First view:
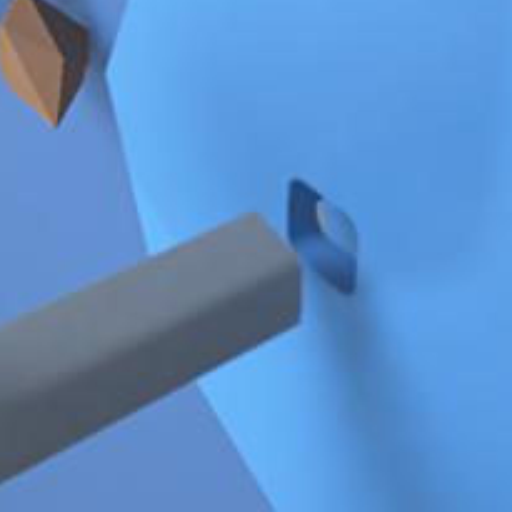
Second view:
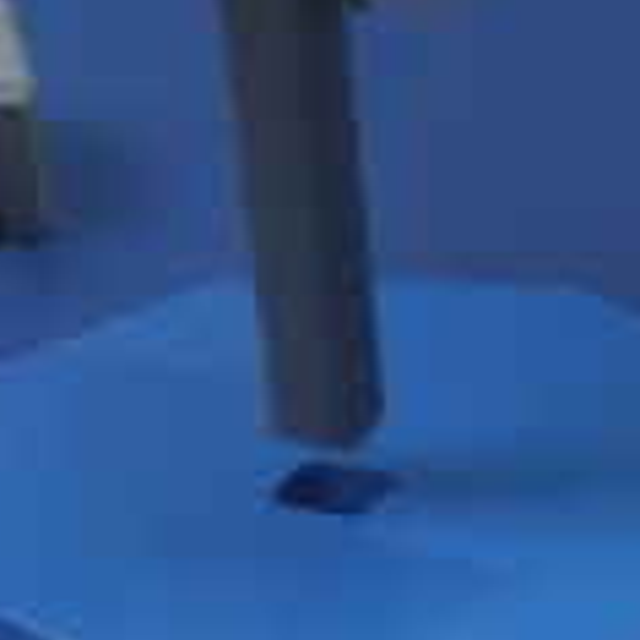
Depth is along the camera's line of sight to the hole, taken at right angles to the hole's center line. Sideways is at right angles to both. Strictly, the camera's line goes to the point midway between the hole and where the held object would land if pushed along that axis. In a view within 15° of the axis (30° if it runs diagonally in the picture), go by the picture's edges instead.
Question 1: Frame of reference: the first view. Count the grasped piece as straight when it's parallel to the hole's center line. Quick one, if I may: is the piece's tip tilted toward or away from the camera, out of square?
Toward
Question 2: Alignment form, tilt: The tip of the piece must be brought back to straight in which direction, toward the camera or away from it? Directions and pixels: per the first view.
The tip must be brought back 5° away from the camera.
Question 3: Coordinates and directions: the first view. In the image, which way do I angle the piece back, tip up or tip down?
Tip up
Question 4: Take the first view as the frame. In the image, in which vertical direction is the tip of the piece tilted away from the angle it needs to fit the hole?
Down
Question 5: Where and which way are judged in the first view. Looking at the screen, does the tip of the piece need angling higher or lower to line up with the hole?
Higher
